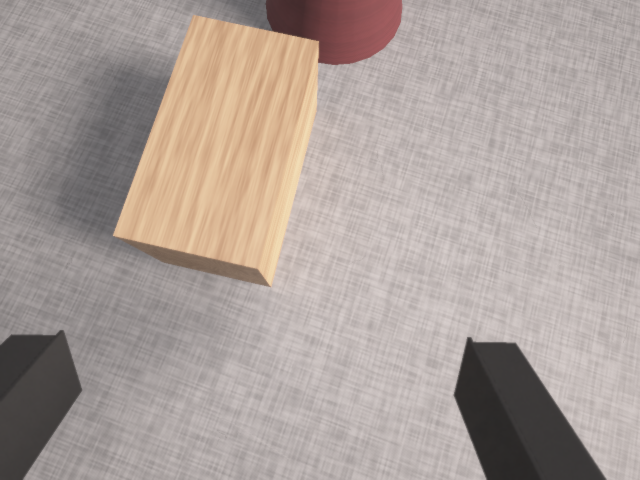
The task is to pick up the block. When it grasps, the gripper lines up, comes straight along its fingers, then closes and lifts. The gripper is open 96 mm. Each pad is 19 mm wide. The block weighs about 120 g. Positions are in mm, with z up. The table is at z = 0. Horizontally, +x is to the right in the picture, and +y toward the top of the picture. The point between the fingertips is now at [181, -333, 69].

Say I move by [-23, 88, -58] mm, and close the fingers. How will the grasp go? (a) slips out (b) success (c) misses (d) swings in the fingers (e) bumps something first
b

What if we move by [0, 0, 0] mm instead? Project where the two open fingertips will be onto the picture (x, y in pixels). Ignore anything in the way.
[73, 361] and [460, 366]

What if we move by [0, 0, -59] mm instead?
[159, 353] and [405, 357]

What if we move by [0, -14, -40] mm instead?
[135, 399] and [420, 403]
